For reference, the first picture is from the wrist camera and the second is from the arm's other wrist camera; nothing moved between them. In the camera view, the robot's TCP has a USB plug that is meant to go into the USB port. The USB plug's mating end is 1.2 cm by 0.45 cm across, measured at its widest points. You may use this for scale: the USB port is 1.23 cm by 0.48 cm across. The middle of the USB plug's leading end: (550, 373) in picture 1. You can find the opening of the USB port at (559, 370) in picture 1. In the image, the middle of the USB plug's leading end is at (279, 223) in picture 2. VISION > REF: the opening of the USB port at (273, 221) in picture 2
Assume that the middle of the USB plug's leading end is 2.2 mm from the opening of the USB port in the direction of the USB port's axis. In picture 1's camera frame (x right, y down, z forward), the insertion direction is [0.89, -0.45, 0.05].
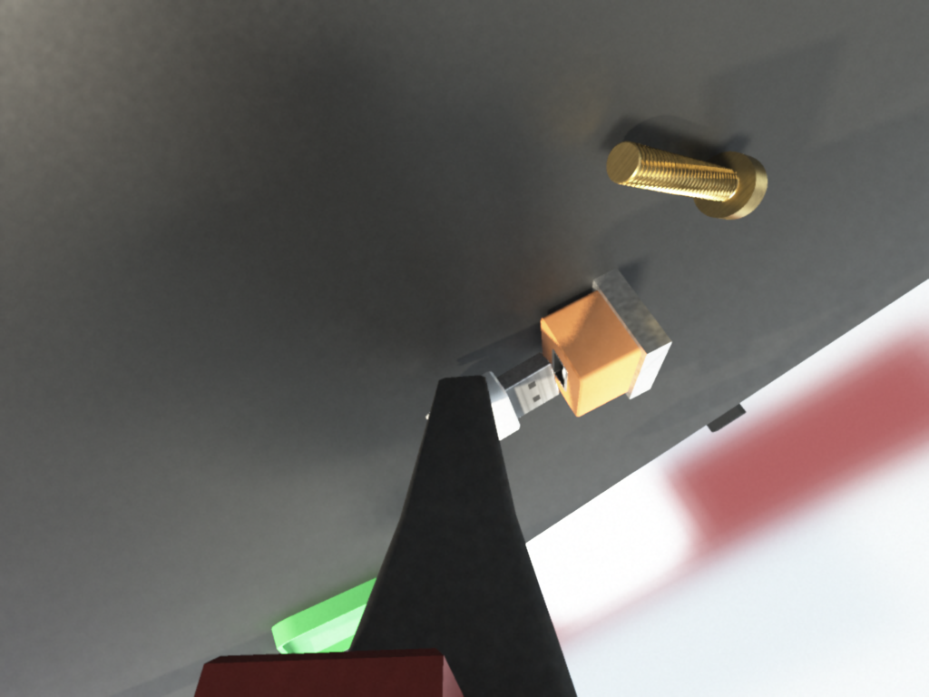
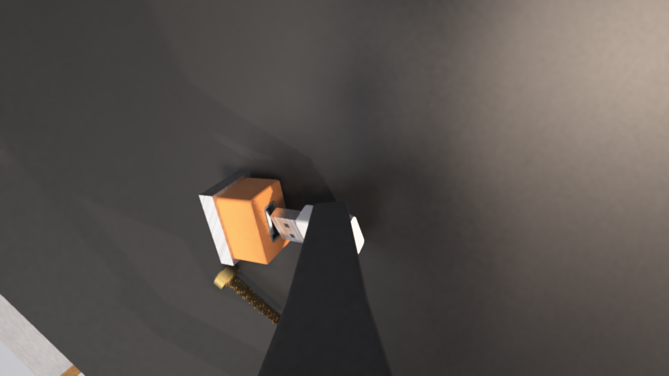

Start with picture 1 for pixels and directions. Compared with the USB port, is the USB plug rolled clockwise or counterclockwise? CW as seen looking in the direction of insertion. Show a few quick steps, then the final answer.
Across its leading end, its midline runs from (545, 367) to (555, 379)
Matched to the USB port, that would run from (545, 365) to (555, 380)
So it's rolled about 18° counterclockwise
=> Counterclockwise
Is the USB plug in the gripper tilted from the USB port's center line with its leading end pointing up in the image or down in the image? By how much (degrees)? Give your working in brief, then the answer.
Leading end at (550, 373)
10 mm back along its center line: (513, 394)
If it were straight, that would be at (512, 392)
The difference has a component of 2.4 px down in the image
At about 4.37 px/mm, that's 2.4 / 4.37 = 0.5 mm
Its tail end leans asin(0.5 / 10) = 3° that way, so its leading end points up in the image
=> Up, 3 degrees
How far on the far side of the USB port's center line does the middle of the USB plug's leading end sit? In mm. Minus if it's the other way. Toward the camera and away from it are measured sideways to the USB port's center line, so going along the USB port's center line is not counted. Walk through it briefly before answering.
Picture 1: leading end at (550, 373), USB port at (559, 370)
Picture 2: leading end at (279, 223), USB port at (273, 221)
Let g be the gap along the axis, d the offset away from picture 1's camera, and s the offset downward in picture 1
s ≈ -0.5 mm
In picture 1 it looks 2.1 mm out along the axis: 0.98 g + 0.19 d = 2.1
In picture 2 it looks 0.4 mm across the axis (down is positive): -0.96 d + 0.26 s = 0.4
Solving: g = 2.2 mm, d = -0.6 mm
=> -0.6
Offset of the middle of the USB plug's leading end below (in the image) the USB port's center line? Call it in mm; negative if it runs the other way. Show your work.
Leading end at (550, 373), USB port at (559, 370)
Gap along the axis ≈ 2.2 mm
Pushed straight in, it lands at (558, 368)
Its miss has a component of 2.2 px up in the image
Scale that way ≈ 4.34 px/mm
Offset = 2.2 / 4.34 = 0.5 mm
=> -0.5
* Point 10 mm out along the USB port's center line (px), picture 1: (521, 390)
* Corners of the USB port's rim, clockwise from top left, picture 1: (554, 351), (565, 369), (564, 388), (554, 372)
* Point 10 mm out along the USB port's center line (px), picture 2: (297, 224)
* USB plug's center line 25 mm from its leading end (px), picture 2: (342, 234)
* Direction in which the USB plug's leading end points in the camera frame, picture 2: [-0.86, -0.09, 0.50]
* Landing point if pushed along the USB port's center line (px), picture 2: (274, 222)
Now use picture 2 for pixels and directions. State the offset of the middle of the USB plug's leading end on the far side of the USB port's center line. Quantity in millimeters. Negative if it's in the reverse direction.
0.6
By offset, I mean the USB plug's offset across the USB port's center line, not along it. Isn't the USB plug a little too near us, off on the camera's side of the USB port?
No
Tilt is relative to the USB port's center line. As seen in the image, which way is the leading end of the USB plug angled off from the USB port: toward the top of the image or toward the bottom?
top
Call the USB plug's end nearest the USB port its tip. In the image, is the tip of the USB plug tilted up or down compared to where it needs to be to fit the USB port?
up
